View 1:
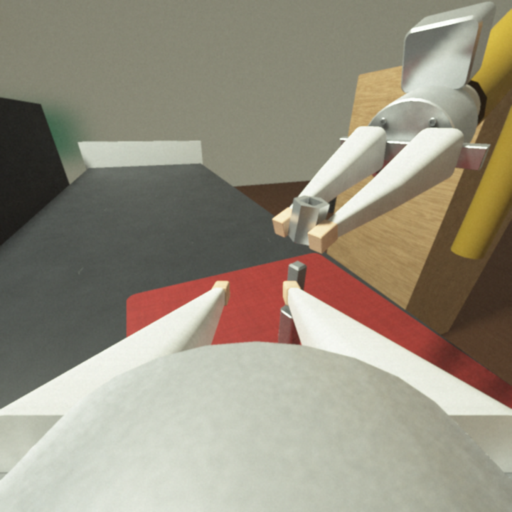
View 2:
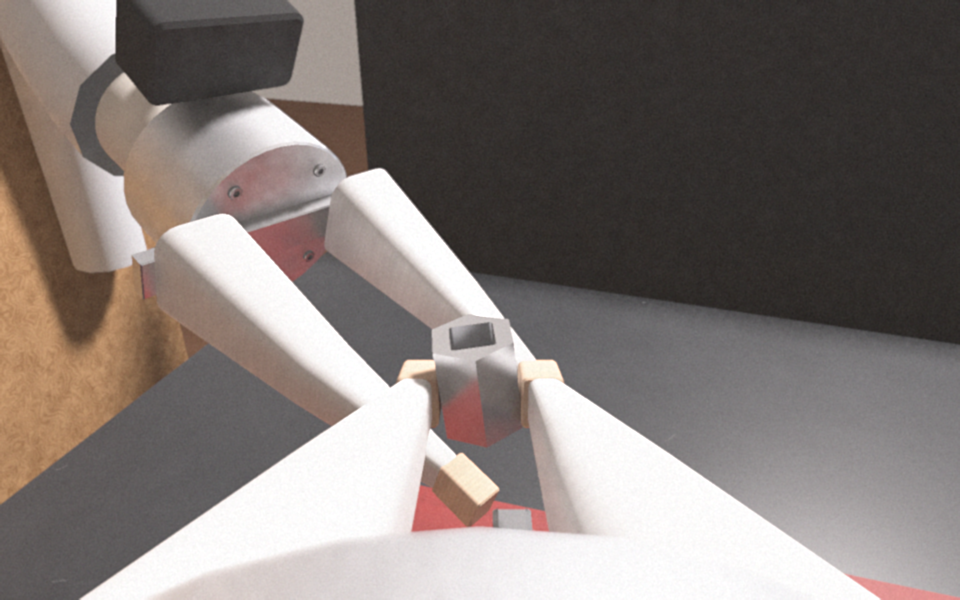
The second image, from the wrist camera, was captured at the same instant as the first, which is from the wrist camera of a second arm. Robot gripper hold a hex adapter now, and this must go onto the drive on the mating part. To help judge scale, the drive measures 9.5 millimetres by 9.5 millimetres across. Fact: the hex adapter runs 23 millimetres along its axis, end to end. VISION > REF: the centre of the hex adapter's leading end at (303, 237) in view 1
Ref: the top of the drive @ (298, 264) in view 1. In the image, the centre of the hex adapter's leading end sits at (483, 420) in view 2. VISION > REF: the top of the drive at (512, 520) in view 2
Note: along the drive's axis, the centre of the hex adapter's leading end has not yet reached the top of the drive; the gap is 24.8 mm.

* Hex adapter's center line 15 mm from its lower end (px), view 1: (308, 214)
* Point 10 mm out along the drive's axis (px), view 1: (299, 251)
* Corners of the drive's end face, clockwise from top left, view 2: (495, 507), (527, 507), (529, 532), (496, 532)
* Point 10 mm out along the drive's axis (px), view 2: (513, 489)
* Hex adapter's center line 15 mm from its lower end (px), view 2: (476, 367)
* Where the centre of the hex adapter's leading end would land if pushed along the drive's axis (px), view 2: (483, 498)
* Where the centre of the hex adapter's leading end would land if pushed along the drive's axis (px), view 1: (299, 271)
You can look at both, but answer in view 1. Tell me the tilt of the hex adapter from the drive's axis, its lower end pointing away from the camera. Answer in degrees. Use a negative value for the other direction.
4
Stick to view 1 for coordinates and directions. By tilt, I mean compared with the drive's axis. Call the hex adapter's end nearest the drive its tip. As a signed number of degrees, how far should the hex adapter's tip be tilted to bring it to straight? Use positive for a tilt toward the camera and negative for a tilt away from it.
+4°
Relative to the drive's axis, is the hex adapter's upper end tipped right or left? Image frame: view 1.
Right
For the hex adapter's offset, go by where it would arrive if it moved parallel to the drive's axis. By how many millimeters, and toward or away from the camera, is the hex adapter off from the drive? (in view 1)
9.8 mm toward the camera.
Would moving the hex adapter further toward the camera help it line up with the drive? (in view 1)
No
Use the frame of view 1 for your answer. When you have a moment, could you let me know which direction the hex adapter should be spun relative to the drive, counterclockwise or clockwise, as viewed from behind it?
Clockwise
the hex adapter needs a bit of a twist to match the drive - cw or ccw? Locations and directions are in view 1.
cw
